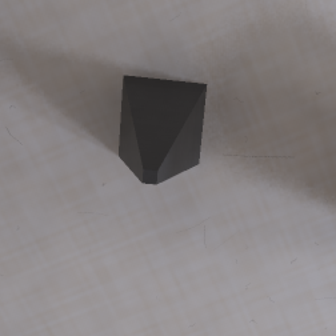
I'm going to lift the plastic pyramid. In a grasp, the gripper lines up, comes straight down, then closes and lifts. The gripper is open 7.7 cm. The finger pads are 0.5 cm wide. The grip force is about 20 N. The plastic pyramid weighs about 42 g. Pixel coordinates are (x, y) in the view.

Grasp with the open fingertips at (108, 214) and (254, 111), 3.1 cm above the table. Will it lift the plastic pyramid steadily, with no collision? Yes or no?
No
